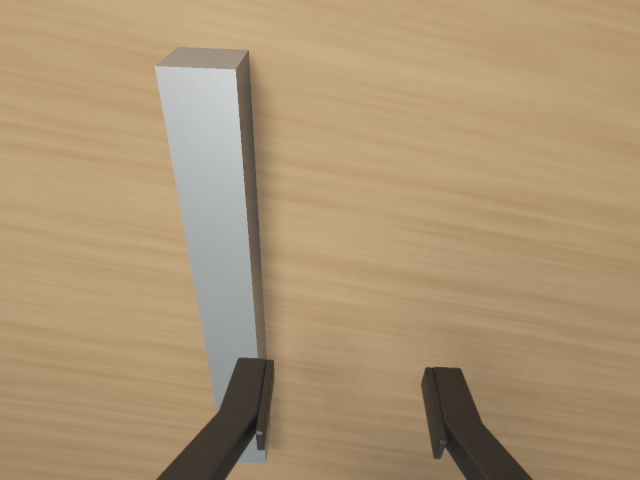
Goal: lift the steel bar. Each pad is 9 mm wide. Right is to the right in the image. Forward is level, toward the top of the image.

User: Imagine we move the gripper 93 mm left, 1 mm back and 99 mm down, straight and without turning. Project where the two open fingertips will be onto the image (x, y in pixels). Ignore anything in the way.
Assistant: [117, 207] and [212, 211]

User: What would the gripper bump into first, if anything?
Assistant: The steel bar
